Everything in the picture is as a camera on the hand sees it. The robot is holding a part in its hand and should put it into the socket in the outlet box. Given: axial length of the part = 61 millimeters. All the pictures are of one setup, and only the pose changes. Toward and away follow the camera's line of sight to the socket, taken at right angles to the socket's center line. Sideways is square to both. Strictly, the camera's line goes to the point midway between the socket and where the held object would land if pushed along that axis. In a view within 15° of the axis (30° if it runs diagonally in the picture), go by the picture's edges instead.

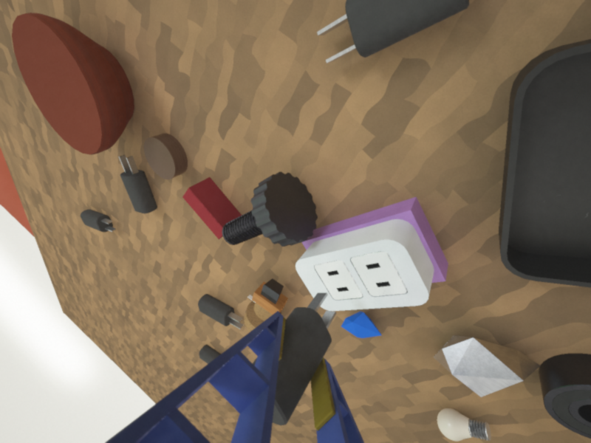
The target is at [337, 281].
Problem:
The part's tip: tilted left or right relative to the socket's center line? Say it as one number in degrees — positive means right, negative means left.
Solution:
2
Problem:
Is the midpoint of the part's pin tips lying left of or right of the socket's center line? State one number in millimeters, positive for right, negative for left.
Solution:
1.0
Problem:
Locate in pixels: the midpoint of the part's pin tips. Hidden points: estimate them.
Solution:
[327, 302]
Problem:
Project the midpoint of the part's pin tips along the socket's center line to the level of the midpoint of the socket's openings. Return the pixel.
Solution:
[340, 279]
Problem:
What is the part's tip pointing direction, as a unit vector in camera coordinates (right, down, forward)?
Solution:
[0.51, -0.45, 0.73]

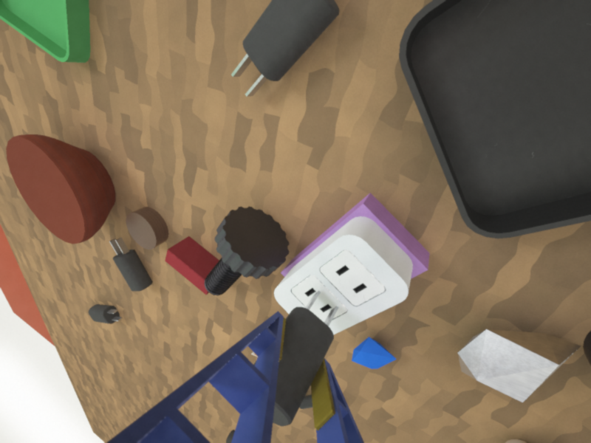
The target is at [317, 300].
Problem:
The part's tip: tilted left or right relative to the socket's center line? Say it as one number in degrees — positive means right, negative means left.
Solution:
2
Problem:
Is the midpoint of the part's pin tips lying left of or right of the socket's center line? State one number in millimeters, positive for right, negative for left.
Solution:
4.1
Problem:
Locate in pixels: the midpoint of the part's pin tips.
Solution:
[326, 300]
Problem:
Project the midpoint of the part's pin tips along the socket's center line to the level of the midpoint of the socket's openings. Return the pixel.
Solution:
[326, 299]
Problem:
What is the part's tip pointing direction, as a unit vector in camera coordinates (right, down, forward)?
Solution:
[0.49, -0.48, 0.72]

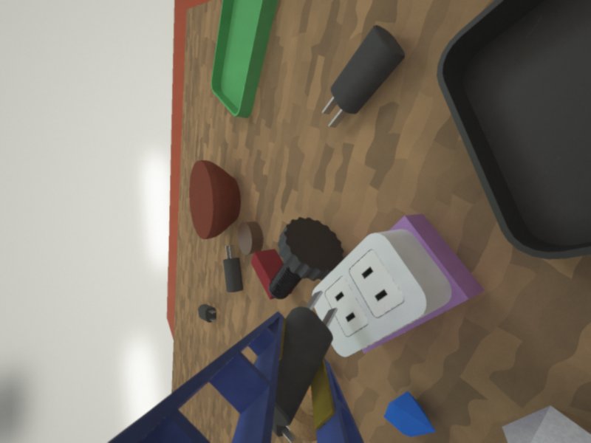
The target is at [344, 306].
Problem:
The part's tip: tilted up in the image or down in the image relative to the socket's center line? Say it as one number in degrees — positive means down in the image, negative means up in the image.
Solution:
-31
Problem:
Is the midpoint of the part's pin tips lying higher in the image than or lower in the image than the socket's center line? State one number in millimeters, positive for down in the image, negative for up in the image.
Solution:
-6.1
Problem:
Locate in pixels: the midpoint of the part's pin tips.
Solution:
[326, 300]
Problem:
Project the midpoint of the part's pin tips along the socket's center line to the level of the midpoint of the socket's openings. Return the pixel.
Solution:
[339, 296]
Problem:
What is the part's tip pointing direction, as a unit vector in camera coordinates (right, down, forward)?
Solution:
[0.49, -0.48, 0.72]

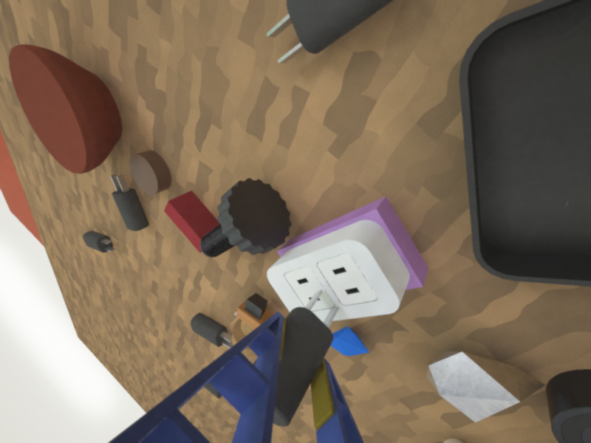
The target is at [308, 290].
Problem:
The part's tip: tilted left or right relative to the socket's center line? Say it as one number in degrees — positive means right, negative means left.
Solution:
-2
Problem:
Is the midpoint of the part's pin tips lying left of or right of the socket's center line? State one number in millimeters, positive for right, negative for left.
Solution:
11.6
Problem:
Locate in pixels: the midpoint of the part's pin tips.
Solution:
[327, 299]
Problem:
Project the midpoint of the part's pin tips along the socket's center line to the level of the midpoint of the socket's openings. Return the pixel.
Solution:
[328, 298]
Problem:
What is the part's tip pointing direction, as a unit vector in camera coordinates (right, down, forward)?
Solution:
[0.51, -0.51, 0.69]

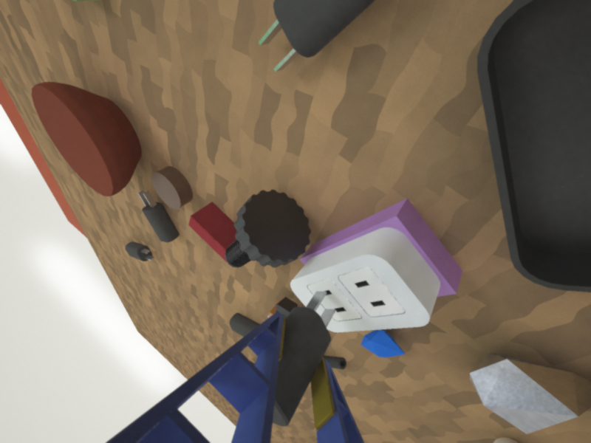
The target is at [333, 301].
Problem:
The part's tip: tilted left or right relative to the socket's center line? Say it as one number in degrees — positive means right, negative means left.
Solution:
-2
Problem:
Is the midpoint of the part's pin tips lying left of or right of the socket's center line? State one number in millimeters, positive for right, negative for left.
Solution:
-3.3
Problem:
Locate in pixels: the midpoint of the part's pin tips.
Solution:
[326, 300]
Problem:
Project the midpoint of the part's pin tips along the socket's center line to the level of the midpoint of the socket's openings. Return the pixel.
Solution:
[328, 297]
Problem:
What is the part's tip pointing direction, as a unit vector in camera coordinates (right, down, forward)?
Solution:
[0.49, -0.48, 0.72]

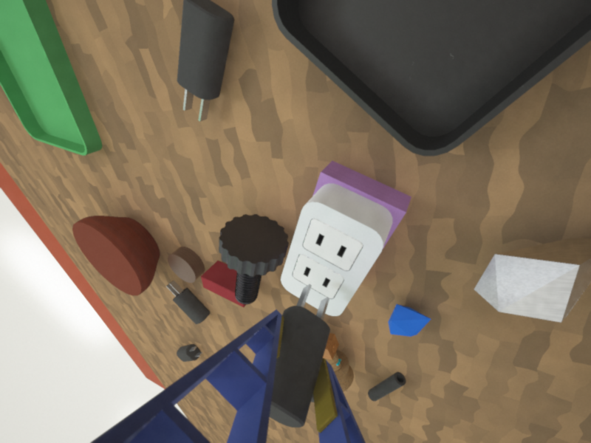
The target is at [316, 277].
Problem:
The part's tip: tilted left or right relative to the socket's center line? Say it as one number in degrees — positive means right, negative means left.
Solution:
-9
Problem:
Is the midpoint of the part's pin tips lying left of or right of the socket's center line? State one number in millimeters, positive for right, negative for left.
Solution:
4.5
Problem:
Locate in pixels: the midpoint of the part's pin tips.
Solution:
[316, 292]
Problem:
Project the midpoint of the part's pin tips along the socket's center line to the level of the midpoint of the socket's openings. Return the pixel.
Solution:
[323, 281]
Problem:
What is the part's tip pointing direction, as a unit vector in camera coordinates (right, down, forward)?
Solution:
[0.33, -0.62, 0.71]

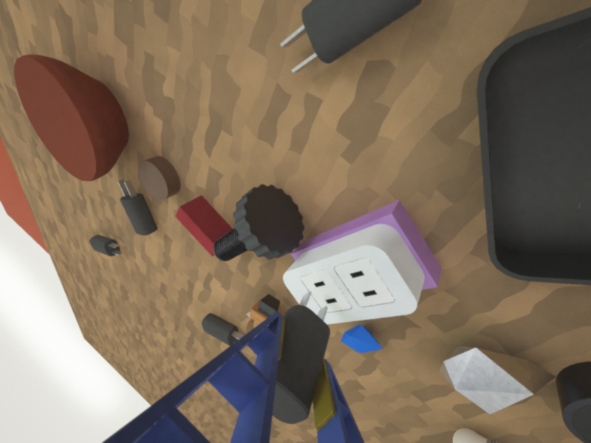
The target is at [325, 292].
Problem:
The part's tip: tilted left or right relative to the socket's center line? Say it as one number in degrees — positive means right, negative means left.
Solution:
-9
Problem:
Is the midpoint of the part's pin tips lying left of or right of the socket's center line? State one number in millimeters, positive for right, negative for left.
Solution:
-1.9
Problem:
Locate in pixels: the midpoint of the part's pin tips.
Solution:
[315, 301]
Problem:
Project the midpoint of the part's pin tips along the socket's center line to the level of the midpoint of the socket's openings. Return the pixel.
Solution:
[322, 291]
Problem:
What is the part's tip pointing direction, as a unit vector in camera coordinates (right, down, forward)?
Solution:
[0.30, -0.40, 0.86]
